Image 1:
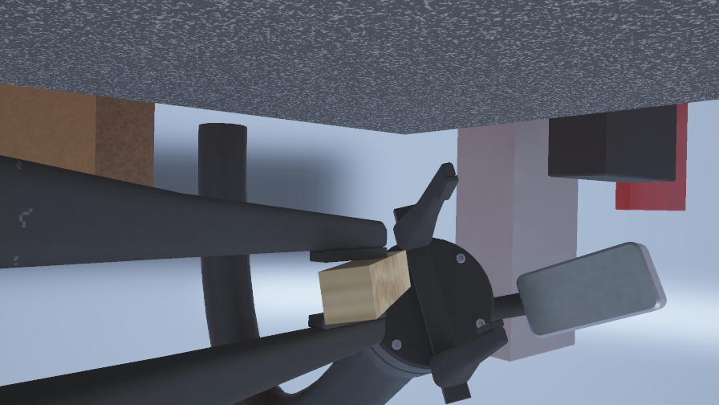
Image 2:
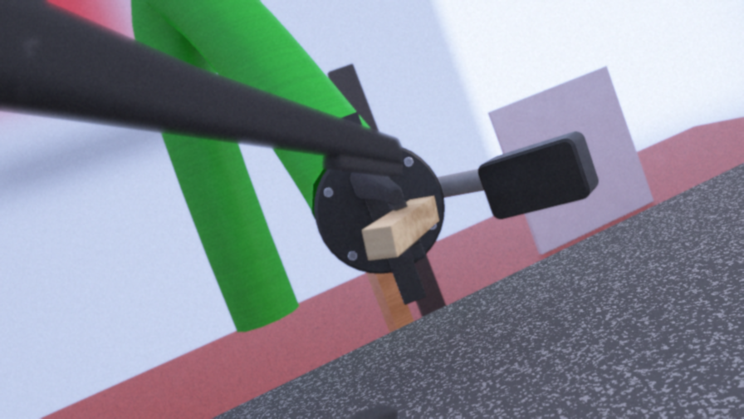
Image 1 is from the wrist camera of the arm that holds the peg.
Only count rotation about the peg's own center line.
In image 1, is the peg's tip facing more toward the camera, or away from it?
Away

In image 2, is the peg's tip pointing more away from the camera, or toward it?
Toward

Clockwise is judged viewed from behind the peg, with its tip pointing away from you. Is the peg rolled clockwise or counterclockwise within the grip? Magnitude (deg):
9.3° counterclockwise

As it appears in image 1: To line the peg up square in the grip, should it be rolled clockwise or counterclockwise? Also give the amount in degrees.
9.3° clockwise
